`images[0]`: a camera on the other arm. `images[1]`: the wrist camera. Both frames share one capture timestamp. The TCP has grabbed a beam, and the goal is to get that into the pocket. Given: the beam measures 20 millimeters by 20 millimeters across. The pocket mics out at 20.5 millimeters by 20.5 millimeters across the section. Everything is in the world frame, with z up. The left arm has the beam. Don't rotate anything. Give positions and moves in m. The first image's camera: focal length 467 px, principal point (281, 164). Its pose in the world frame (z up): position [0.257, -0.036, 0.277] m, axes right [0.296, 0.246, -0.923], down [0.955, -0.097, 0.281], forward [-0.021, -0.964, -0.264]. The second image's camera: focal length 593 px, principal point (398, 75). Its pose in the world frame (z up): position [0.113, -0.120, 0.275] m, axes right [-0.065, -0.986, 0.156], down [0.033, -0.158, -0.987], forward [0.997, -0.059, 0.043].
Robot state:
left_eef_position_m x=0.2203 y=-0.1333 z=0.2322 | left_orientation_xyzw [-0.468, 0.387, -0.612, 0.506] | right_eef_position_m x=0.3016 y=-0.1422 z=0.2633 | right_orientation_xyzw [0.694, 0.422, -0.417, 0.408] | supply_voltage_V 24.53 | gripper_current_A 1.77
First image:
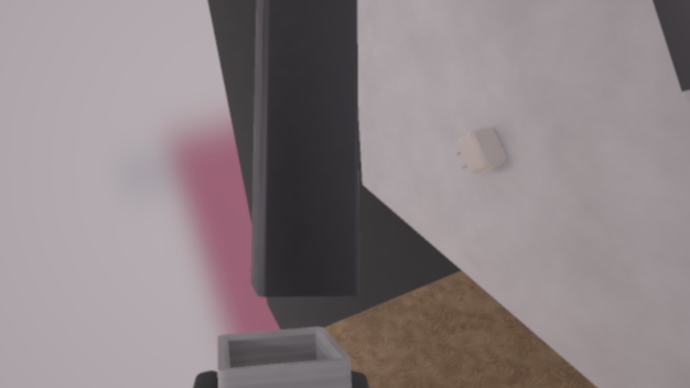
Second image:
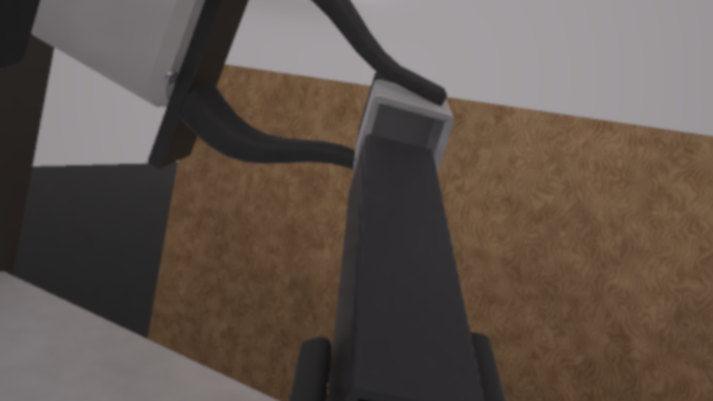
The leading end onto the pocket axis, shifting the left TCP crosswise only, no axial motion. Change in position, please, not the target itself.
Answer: x=-0.0013 y=-0.0031 z=0.0047

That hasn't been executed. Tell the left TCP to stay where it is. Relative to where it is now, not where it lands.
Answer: x=0.0000 y=0.0000 z=0.0000
